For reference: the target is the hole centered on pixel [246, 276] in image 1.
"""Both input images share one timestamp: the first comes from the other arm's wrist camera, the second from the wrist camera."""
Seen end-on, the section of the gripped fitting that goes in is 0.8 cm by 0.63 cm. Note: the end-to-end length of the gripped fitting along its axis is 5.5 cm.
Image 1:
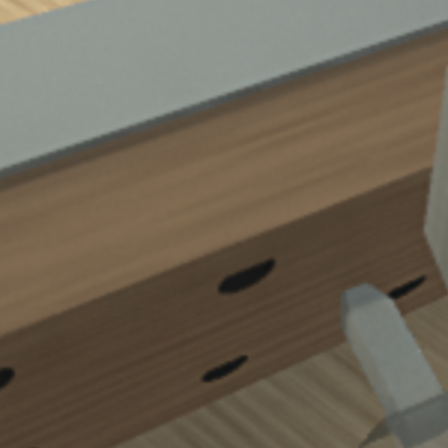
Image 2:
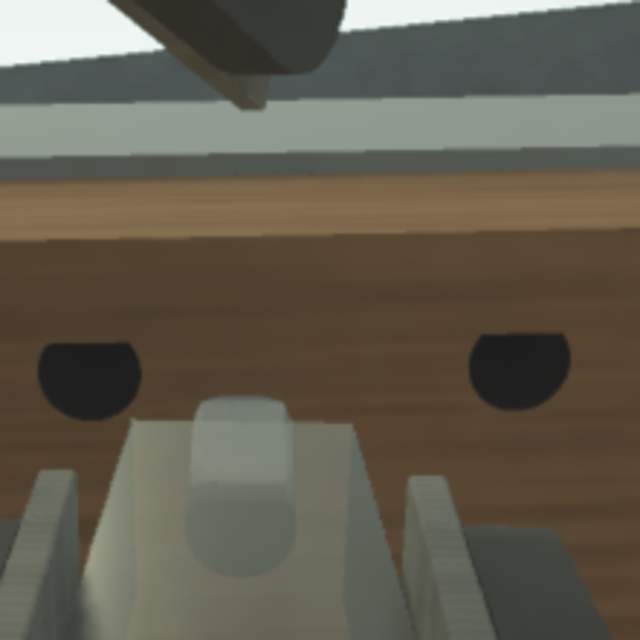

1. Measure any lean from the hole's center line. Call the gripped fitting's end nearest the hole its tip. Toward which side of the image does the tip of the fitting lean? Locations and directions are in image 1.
Right
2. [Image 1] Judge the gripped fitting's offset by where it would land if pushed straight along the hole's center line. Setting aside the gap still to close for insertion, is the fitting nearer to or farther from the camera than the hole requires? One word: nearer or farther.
farther
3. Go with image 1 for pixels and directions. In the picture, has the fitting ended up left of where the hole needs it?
No
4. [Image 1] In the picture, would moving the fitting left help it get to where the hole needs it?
Yes
